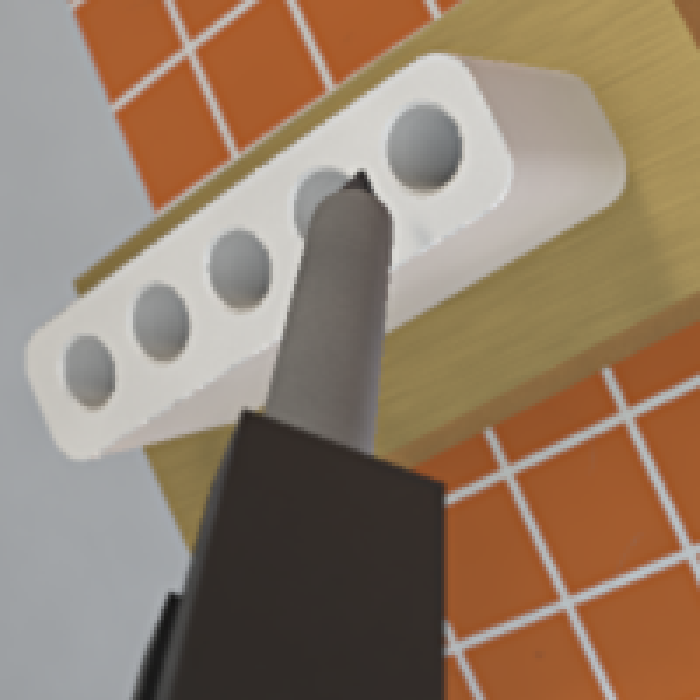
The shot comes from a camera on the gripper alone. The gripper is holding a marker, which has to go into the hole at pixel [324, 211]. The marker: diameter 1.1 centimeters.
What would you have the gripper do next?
Tilt the marker's back end 19° toward the top of the picture and 29° further from the camera, pivoting on its leading end. Shift the marker 6 mm toward the bottom of the picture and 13 mm further from the camera. Then slide it straight in.
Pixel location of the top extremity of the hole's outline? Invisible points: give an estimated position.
(323, 169)
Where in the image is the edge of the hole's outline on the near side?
(359, 210)
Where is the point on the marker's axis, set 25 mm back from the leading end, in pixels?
(351, 234)
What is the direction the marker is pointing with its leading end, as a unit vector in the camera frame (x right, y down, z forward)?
[-0.02, -0.48, 0.88]
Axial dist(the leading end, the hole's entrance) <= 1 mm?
no
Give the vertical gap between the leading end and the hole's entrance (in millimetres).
10
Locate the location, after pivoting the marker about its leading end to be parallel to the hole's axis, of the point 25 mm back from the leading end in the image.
(259, 173)
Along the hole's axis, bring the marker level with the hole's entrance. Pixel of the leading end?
(396, 172)
